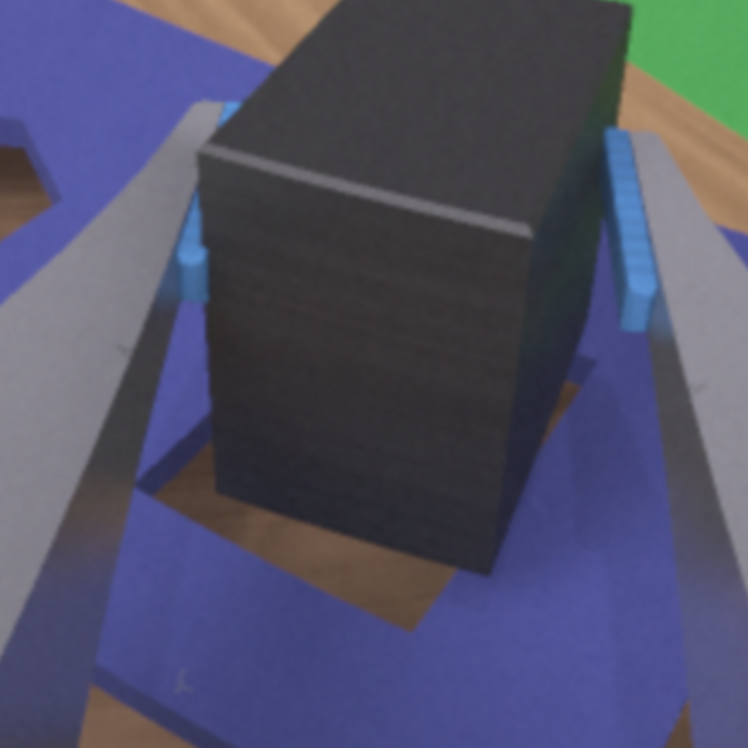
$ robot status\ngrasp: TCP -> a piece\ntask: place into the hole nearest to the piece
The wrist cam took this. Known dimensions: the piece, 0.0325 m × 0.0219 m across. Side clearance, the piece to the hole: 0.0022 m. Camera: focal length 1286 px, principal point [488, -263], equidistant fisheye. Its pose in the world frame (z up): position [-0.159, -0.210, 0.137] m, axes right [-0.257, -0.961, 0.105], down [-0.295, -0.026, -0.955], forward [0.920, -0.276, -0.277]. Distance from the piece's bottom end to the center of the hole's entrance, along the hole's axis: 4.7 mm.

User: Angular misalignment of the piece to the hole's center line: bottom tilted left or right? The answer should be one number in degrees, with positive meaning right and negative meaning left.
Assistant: +2

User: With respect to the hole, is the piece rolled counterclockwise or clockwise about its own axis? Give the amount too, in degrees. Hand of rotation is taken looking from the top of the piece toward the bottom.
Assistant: counterclockwise, 10 degrees

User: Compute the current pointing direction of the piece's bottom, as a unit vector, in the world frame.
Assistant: [-0.02, -0.02, -1.00]

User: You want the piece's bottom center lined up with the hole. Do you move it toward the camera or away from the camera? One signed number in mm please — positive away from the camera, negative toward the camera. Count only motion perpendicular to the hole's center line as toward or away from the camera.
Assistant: +1.6

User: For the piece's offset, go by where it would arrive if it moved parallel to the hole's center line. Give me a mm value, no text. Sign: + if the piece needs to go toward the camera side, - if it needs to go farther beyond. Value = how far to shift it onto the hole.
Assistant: -1.6

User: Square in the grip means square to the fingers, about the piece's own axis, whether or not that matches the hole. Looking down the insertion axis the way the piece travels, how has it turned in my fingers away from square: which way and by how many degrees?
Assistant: Clockwise, 17 degrees

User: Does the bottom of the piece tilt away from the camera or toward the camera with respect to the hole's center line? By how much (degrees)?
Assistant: toward, 1 degree

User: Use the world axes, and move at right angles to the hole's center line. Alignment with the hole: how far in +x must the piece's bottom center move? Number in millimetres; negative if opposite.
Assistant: +2.4

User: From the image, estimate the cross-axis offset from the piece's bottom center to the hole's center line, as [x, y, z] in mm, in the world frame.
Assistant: [2.4, 2.5, 0.0]

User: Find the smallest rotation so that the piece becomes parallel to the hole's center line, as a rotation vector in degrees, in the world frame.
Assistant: [1, -1, 0]

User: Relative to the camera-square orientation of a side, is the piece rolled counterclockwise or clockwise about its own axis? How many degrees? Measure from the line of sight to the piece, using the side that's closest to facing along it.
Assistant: clockwise, 16 degrees

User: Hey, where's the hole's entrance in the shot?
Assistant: [381, 426]

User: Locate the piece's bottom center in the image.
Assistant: [418, 407]

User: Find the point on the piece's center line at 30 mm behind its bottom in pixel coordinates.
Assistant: [438, 117]

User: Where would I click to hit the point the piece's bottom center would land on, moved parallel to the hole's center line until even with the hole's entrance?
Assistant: [414, 442]

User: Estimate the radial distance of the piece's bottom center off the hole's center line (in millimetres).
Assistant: 3.4 mm
